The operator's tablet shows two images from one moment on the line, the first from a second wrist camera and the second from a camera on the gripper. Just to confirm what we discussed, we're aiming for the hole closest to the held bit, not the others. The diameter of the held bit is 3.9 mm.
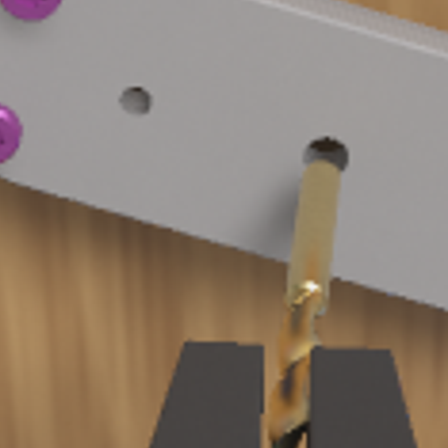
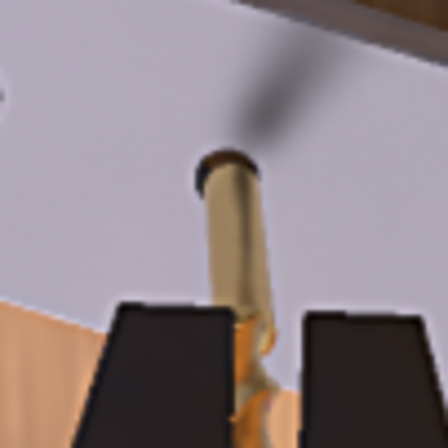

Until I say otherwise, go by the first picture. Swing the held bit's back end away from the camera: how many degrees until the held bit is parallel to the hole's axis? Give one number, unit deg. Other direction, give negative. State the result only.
-2
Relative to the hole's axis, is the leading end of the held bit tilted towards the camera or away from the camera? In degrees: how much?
2° towards
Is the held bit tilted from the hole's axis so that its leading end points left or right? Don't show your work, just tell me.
right
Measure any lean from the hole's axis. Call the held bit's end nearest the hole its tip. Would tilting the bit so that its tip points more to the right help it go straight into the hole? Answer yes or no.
no
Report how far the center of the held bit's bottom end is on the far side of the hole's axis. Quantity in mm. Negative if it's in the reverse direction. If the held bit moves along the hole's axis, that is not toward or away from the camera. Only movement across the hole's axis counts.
1
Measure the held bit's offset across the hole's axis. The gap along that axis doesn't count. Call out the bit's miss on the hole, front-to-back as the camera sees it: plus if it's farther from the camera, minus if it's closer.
+1 mm
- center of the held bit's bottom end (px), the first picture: (321, 176)
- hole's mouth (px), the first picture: (325, 158)
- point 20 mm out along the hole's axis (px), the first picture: (326, 255)
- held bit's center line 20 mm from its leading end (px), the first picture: (308, 282)
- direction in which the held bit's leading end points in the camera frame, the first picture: [0.15, -0.43, 0.89]
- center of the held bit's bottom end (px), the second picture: (232, 188)
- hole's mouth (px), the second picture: (227, 179)
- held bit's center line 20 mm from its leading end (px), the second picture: (242, 312)
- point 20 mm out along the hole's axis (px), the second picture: (217, 309)
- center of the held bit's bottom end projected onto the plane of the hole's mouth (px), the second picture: (233, 171)
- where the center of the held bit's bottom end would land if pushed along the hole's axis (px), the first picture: (321, 163)
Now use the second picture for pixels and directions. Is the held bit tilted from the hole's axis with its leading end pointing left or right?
left
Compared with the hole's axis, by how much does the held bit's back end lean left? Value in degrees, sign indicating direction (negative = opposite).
-3
